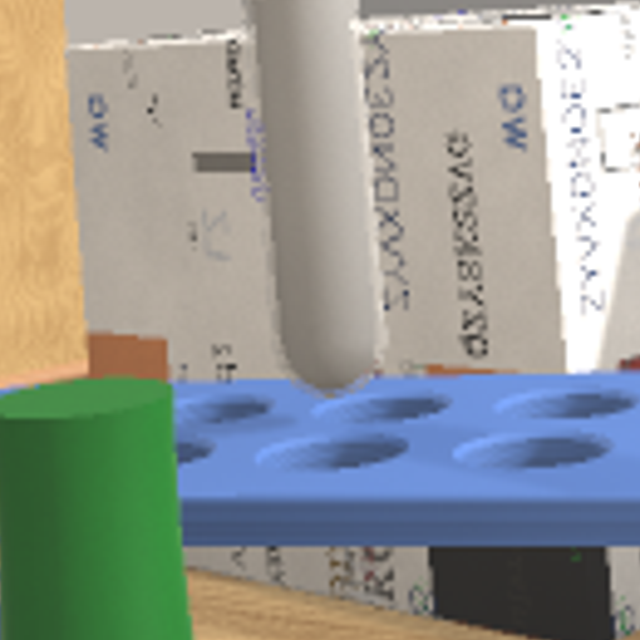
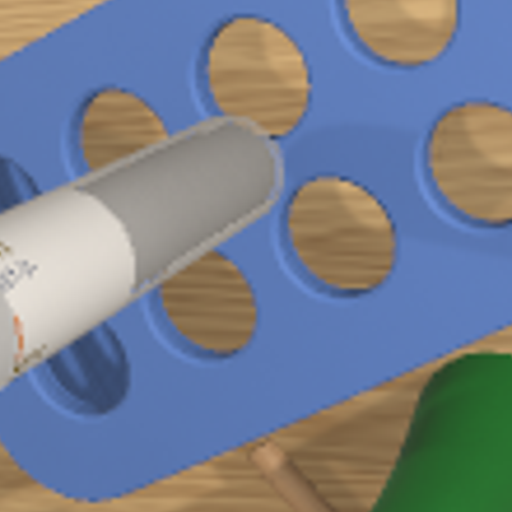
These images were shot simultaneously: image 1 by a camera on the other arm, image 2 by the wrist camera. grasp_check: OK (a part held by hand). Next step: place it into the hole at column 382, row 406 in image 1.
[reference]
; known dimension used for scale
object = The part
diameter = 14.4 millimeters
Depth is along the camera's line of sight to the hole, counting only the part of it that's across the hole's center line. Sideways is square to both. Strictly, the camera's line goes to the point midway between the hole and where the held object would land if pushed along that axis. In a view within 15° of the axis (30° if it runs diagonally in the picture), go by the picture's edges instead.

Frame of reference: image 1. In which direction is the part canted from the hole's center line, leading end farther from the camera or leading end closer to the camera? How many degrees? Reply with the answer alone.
0.0 degrees
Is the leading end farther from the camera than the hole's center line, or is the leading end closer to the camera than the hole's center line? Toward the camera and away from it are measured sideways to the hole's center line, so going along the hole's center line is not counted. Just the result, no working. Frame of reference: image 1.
closer
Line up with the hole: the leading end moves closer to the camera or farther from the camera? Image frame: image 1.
farther
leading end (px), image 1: (333, 395)
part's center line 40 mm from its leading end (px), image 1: (306, 76)
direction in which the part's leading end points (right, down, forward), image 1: [0.08, 0.99, -0.08]
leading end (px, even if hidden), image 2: (250, 159)
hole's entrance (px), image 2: (249, 81)
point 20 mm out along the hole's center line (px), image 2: (188, 108)
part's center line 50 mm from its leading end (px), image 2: (77, 255)
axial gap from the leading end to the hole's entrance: 0.34 cm
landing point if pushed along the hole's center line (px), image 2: (259, 153)
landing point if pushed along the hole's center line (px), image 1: (335, 422)
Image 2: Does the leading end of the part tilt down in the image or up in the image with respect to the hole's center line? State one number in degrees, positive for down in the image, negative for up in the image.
0.0
